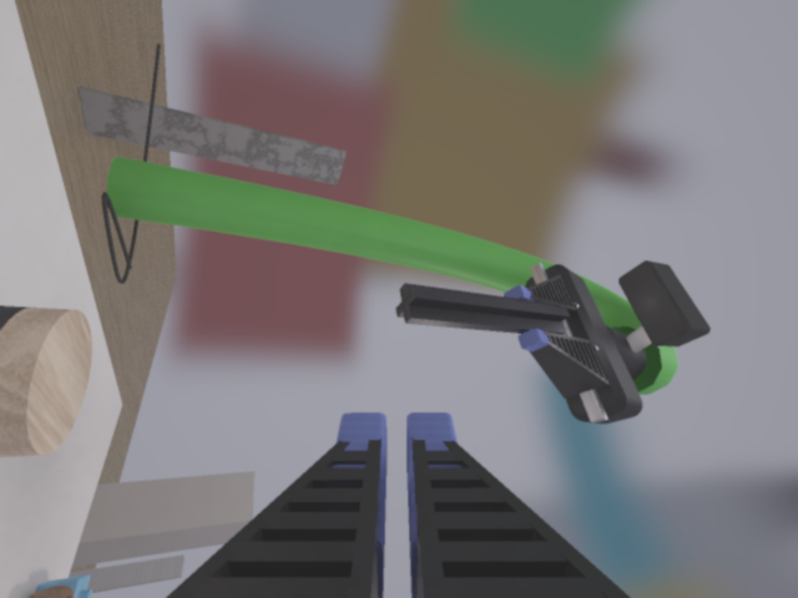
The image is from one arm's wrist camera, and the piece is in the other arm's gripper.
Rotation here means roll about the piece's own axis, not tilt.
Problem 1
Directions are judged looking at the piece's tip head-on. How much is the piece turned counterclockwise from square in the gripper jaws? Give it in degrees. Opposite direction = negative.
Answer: -1
